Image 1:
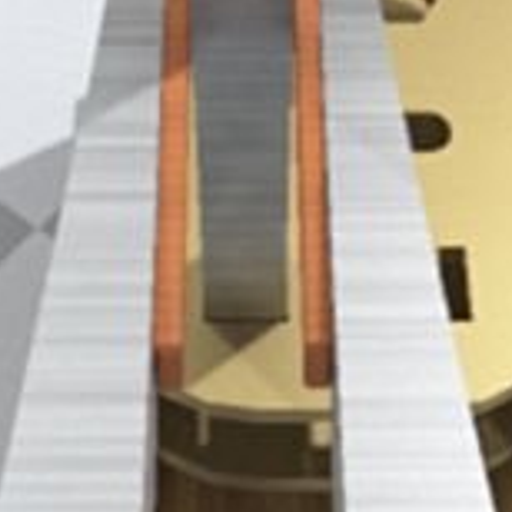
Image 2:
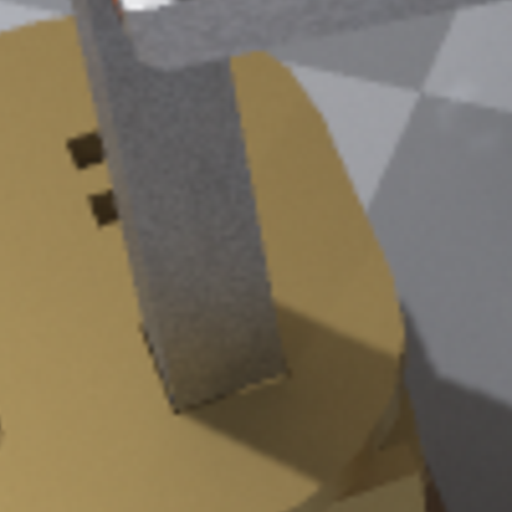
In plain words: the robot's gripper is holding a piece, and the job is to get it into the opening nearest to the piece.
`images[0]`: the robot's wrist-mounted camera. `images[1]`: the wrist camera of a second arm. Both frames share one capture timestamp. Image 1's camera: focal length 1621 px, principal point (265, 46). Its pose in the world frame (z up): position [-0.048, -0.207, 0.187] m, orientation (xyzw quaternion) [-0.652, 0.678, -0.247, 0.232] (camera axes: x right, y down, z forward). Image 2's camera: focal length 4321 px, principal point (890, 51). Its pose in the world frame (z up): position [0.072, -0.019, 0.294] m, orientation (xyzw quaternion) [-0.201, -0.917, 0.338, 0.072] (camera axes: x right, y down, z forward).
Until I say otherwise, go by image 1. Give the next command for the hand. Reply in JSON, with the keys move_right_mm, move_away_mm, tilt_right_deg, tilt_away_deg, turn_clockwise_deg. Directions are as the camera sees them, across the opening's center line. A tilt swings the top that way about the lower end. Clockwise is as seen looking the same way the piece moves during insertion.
{"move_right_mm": 0.0, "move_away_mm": 0.0, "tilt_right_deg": 0, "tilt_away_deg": 0, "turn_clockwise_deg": 0}
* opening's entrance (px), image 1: (245, 285)
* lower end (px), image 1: (244, 284)
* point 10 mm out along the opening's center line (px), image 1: (245, 232)
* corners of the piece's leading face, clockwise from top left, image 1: (205, 250), (284, 250), (285, 319), (204, 320)
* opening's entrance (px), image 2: (214, 350)
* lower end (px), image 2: (214, 349)
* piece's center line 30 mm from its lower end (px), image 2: (160, 83)
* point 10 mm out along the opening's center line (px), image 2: (197, 266)
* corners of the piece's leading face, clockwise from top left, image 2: (142, 325), (252, 289), (286, 374), (176, 410)
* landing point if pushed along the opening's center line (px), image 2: (214, 350)
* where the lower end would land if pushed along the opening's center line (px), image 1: (244, 285)
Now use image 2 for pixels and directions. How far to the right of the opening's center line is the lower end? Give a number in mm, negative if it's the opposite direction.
0.0
